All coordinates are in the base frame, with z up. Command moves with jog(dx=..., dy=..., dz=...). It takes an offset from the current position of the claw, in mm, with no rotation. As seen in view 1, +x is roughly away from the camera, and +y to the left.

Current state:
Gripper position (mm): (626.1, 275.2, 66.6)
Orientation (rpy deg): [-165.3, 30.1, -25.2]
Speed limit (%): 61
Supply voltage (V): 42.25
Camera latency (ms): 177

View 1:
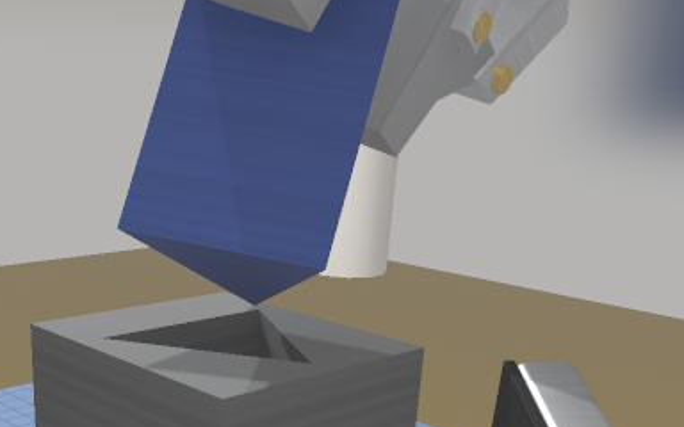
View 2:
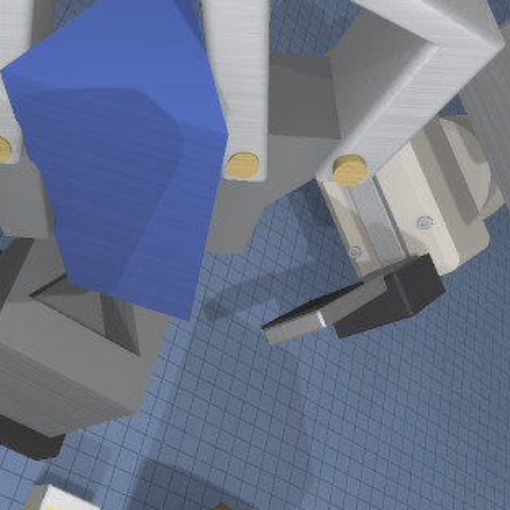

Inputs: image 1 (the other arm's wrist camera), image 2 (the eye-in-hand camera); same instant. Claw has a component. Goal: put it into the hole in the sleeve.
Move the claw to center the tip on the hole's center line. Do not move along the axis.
jog(dx=6.4, dy=1.9, dz=0.0)
